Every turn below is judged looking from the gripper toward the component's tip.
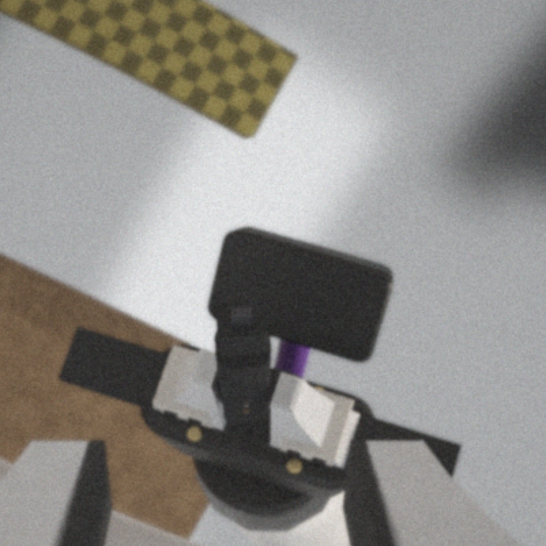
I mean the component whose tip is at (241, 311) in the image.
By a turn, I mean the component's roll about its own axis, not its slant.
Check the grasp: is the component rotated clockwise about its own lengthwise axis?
Yes
